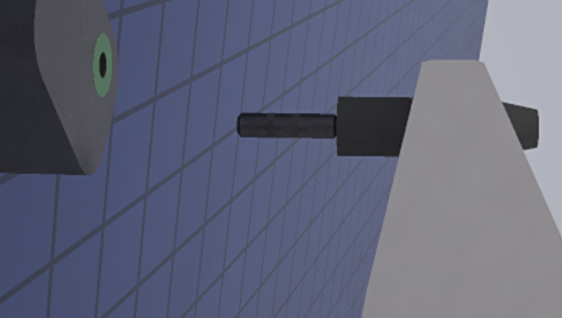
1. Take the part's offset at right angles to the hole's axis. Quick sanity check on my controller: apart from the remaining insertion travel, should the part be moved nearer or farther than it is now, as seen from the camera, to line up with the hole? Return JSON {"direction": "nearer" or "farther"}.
{"direction": "farther"}

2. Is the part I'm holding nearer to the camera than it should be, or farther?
It's nearer than it should be.

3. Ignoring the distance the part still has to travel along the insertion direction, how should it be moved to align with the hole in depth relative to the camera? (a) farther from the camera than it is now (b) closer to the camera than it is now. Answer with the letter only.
a

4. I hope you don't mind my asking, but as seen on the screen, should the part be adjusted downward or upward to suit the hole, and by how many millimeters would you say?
Upward, 8.0 mm

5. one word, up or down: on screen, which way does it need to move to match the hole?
up

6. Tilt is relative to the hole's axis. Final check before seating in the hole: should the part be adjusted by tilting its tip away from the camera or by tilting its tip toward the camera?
It should be adjusted by tilting its tip 2° away from the camera.

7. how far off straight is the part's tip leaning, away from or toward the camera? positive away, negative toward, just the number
-2°

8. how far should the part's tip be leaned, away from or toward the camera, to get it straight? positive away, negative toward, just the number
+2°
